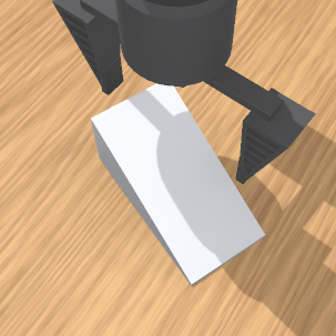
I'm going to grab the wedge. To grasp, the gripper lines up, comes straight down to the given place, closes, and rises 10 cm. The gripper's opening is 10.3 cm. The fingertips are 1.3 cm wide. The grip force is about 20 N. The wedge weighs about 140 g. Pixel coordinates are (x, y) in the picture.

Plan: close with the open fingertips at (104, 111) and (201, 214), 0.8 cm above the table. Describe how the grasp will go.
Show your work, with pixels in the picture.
Way in: a finger hits the wedge at (211, 203).
Answer: A finger hits the wedge on the way in.
